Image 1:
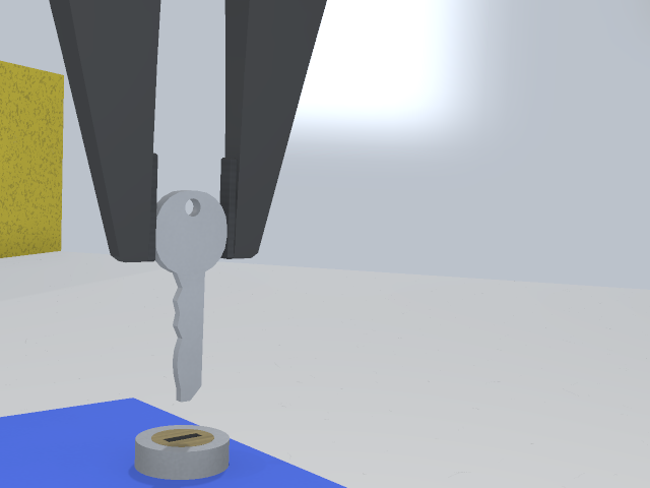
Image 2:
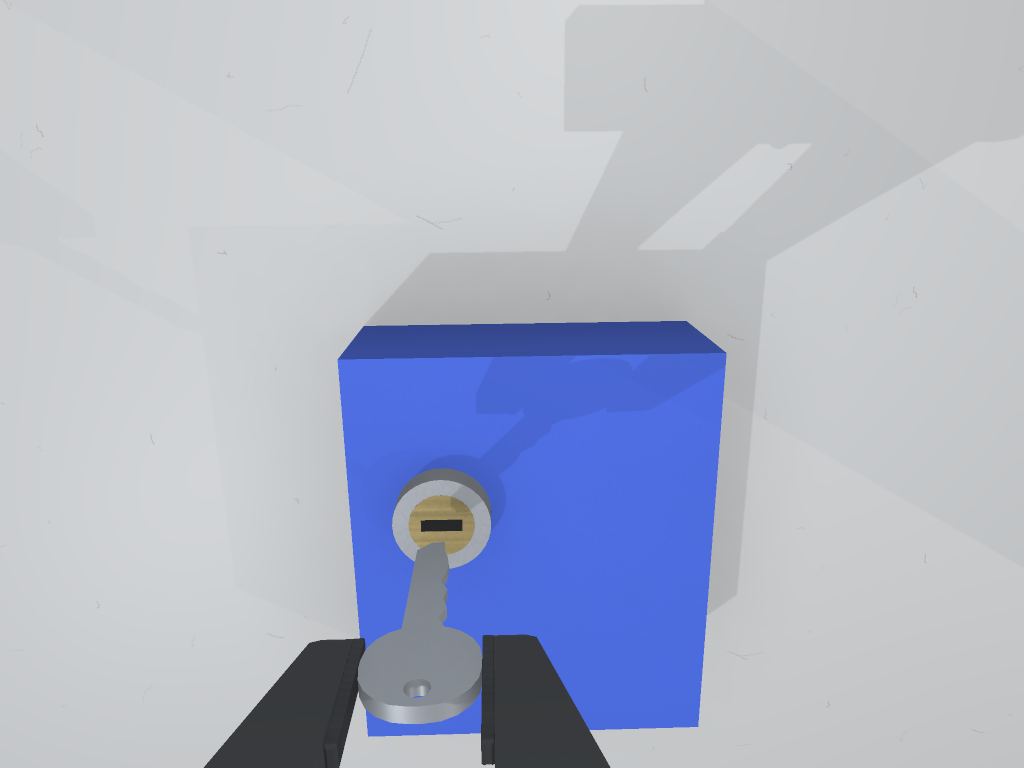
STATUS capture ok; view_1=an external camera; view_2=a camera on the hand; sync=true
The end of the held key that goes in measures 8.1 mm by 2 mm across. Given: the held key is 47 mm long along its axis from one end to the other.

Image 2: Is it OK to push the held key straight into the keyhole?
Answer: Yes. It's lined up and straight, so push it straight in.
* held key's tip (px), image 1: [183, 400]
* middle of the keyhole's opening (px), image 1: [182, 437]
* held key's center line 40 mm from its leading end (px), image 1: [188, 223]
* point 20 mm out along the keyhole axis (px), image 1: [185, 350]
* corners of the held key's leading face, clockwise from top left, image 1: [176, 400], [185, 398], [190, 400], [180, 402]
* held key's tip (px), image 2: [439, 546]
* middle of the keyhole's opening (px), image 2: [441, 525]
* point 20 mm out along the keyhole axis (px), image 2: [435, 575]
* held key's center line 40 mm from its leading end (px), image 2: [420, 680]
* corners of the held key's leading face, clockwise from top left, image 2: [432, 542], [444, 542], [445, 550], [433, 551]
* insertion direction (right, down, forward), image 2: [-0.03, -0.29, 0.96]
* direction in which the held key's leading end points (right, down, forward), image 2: [-0.02, -0.29, 0.96]
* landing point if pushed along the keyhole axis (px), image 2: [441, 526]
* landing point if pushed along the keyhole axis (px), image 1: [182, 437]
